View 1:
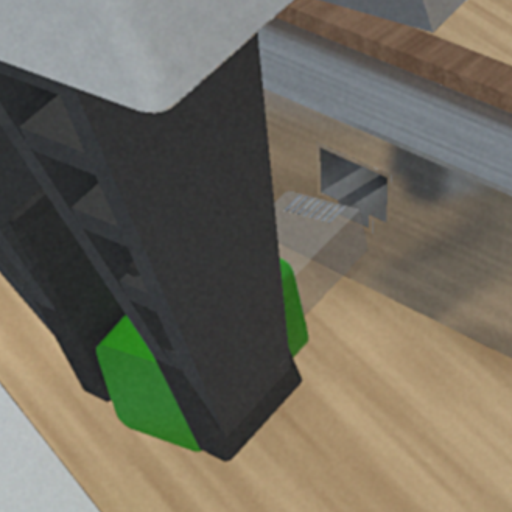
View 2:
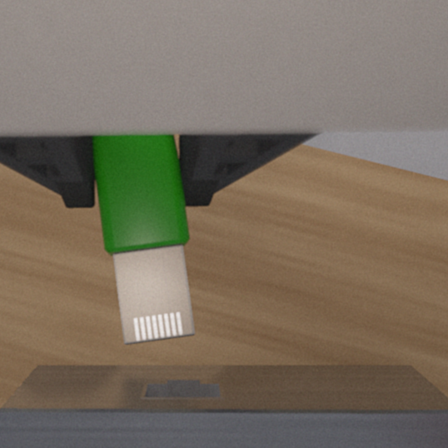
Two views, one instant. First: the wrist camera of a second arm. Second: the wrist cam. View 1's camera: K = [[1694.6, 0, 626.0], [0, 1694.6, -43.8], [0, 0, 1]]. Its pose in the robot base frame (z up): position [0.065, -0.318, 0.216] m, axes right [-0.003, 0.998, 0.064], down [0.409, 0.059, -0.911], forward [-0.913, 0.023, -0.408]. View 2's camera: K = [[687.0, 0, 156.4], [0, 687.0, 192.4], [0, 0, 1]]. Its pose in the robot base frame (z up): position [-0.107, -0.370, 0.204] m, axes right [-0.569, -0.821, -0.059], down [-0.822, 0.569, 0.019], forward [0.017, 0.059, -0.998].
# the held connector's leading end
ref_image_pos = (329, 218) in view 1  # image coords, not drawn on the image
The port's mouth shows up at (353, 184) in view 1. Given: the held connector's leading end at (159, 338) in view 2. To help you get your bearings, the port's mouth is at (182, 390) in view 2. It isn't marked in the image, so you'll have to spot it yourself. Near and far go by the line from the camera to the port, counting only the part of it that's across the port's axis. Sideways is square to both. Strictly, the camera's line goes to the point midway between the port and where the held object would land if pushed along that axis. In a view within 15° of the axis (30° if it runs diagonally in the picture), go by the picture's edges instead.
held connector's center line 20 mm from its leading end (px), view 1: (234, 313)
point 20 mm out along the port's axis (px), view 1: (247, 248)
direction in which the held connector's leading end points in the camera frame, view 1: [0.45, -0.47, 0.76]
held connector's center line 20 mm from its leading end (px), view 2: (143, 220)
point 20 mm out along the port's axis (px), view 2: (181, 271)
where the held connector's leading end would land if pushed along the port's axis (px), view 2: (160, 391)
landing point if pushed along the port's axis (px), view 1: (374, 191)
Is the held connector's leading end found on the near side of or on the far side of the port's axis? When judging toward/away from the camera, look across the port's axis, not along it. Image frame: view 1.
near side
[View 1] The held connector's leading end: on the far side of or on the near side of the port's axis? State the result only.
near side
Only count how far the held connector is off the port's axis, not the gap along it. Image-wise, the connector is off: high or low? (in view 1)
Low
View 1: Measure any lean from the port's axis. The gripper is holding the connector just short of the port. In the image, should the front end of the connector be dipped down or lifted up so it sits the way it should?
down
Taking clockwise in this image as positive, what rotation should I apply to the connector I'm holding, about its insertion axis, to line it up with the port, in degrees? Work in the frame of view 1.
+5.0°
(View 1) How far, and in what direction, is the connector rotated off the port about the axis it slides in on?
5.0 degrees counterclockwise
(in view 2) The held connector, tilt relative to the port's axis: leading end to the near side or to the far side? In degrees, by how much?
8.8° to the near side
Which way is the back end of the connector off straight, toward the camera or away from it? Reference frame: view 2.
Away from the camera, by 8.8°.
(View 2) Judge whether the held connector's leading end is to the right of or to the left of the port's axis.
left
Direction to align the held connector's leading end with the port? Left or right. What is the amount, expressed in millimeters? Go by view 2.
4 mm right
